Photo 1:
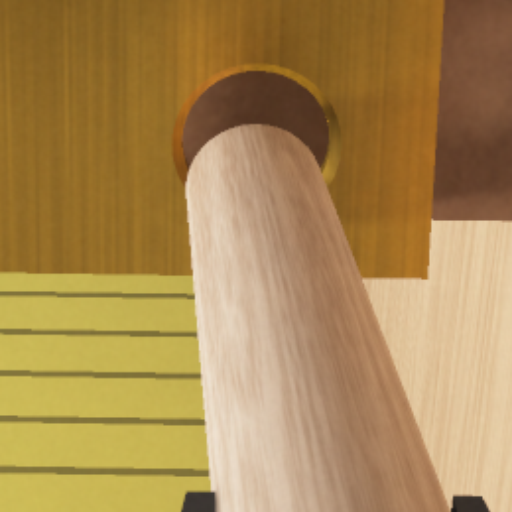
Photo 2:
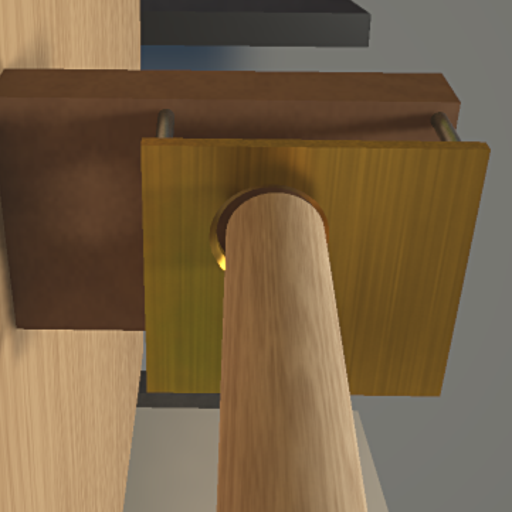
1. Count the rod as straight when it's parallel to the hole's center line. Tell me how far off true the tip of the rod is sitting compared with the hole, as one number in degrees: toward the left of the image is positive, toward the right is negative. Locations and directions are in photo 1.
2°
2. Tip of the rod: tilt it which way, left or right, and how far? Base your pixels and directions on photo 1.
2° to the right
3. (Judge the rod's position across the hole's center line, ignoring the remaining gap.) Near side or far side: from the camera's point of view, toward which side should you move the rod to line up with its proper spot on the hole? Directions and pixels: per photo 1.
Near side
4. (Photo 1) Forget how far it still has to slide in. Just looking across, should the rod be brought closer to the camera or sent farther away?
closer
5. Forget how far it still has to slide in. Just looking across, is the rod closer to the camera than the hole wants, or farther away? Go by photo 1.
farther away
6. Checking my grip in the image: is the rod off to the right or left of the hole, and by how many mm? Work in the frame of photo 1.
Left, 1.5 mm
